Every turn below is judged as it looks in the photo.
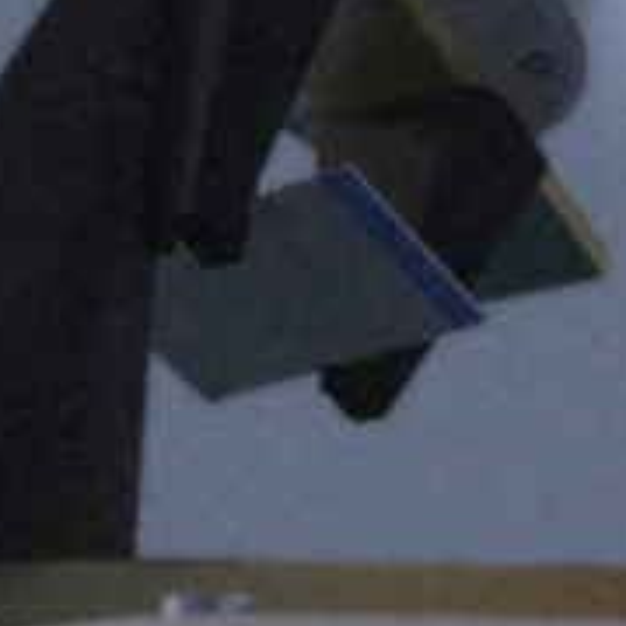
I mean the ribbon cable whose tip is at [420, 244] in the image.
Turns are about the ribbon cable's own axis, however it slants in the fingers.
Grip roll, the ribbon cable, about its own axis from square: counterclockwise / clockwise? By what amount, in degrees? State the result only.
7° clockwise
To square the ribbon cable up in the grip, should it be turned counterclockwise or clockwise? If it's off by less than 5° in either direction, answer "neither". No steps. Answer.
Counterclockwise
